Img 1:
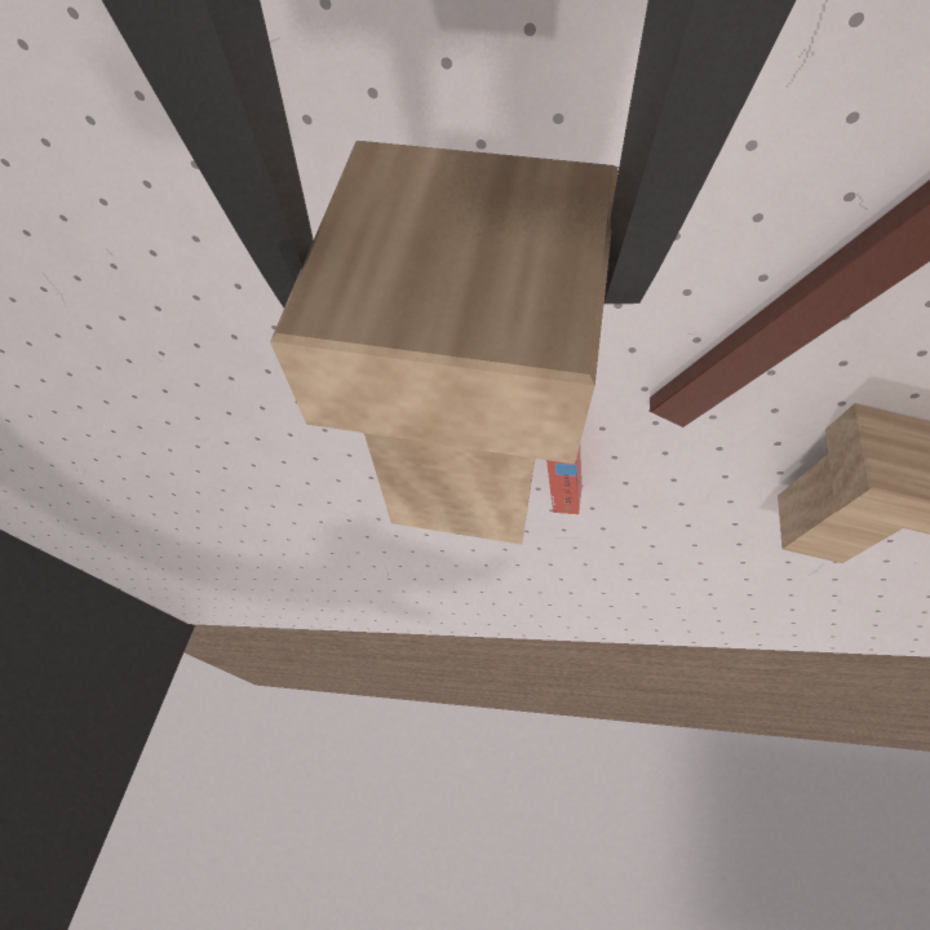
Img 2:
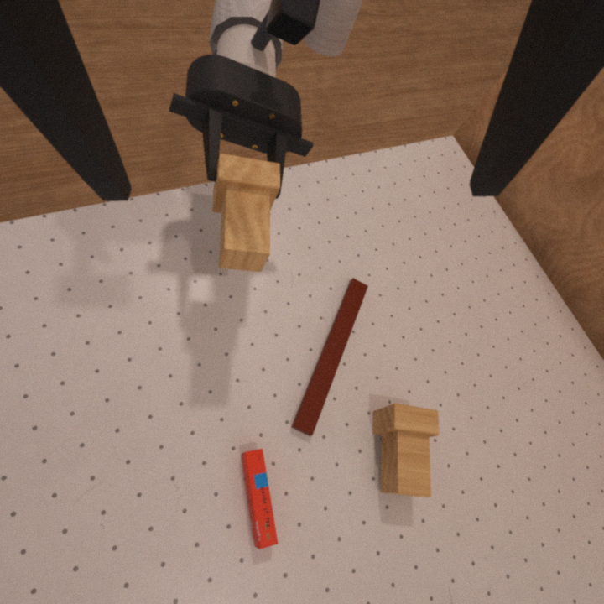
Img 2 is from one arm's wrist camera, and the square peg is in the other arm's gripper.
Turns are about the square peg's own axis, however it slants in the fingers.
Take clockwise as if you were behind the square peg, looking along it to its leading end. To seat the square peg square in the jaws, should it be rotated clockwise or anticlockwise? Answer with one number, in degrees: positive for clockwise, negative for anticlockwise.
-11

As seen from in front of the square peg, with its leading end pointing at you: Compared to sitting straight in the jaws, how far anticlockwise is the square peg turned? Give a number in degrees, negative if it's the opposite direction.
11

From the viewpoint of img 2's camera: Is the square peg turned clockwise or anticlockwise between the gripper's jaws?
anticlockwise
